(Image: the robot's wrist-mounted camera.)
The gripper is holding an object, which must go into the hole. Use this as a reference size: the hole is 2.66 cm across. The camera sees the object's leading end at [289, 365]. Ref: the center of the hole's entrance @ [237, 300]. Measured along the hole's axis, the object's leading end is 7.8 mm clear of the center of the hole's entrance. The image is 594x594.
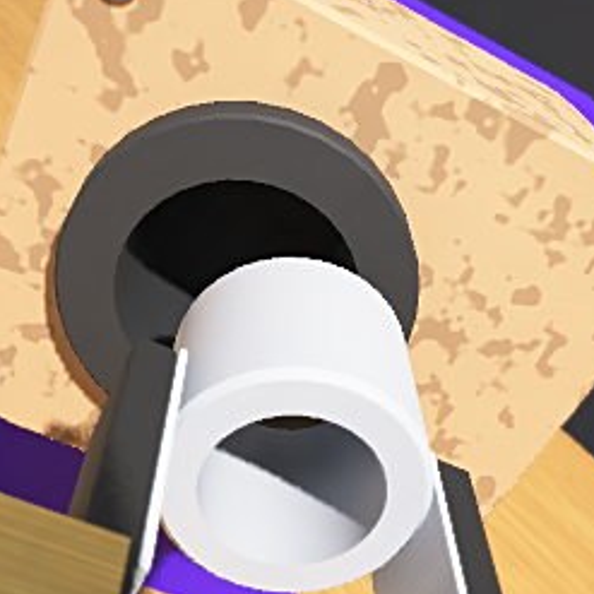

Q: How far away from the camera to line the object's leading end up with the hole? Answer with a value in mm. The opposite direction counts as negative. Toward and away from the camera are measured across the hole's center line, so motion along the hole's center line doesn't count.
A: -3

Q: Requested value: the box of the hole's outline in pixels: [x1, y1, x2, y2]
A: [113, 180, 359, 403]

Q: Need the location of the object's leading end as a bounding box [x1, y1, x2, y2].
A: [173, 257, 405, 459]

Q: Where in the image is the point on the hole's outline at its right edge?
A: [359, 304]

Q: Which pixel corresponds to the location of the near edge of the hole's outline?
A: [239, 179]

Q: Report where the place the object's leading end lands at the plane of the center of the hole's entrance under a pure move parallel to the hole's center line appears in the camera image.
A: [289, 330]

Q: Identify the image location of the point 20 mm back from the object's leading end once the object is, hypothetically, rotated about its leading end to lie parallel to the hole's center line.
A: [291, 484]
